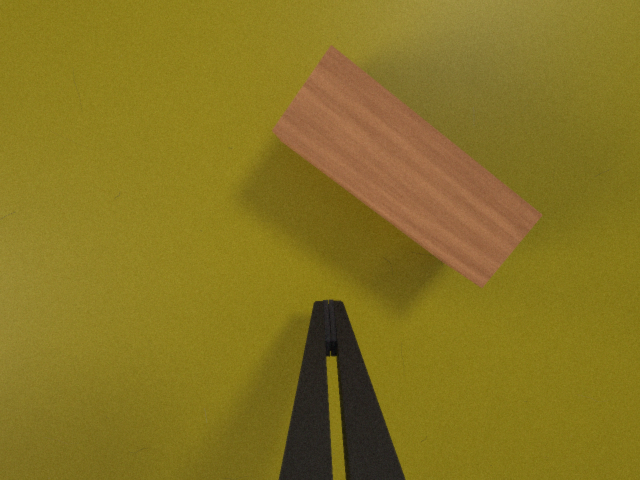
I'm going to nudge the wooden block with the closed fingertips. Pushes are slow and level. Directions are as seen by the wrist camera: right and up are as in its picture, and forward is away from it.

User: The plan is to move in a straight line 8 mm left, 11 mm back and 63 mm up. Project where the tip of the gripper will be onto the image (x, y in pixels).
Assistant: [304, 114]

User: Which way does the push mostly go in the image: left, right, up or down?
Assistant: up

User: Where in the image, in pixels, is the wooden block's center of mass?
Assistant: [397, 174]

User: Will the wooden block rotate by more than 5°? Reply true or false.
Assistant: true

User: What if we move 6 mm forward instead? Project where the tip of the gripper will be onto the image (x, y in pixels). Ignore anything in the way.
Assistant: [327, 304]
